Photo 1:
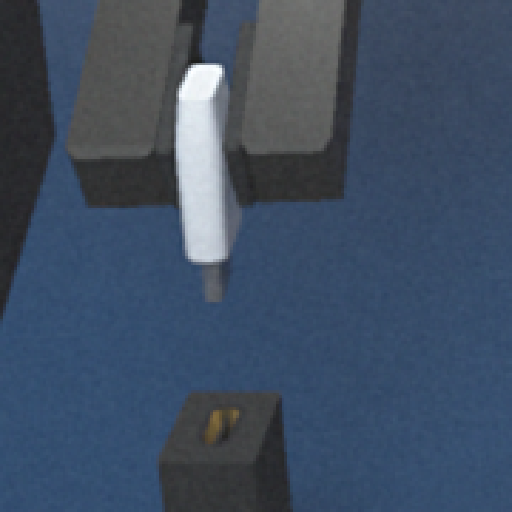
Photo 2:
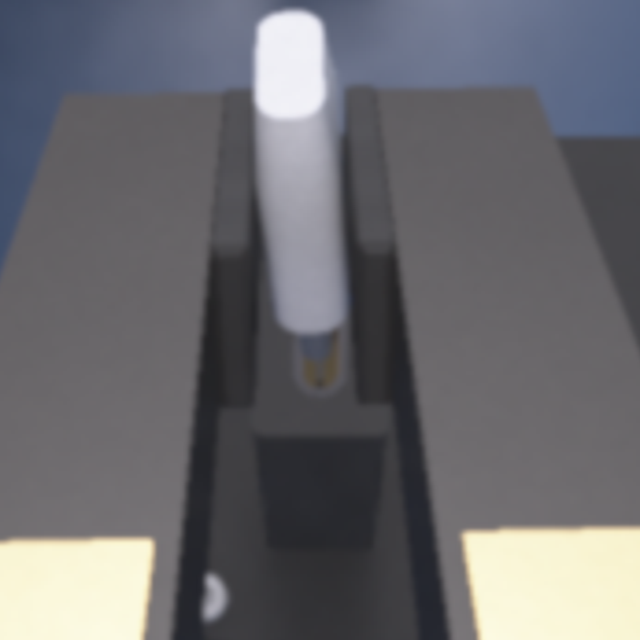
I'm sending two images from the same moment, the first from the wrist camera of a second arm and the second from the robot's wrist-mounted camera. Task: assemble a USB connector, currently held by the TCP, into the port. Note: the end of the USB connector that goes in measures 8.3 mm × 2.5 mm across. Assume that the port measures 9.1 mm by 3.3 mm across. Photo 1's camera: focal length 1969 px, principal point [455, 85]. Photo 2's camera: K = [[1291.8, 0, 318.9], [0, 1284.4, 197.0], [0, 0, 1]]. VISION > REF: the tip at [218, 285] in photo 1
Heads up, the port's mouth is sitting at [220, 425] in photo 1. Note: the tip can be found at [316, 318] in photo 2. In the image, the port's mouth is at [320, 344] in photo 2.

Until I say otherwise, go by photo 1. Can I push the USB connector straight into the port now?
Not yet. Swing the USB connector's rear end 8° farther from the camera, pivoting on its tip. Shift the USB connector 1.8 mm left and 5.5 mm closer to the camera. Then guide it straight in.
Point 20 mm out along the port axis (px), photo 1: [204, 282]
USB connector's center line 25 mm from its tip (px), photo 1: [203, 110]
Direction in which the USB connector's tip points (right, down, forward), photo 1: [0.02, 0.89, 0.46]
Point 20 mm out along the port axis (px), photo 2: [319, 236]
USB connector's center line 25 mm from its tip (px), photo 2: [294, 104]
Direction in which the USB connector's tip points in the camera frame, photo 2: [0.06, 0.63, 0.77]
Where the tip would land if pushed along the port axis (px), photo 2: [317, 401]
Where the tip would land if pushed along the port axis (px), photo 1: [231, 402]
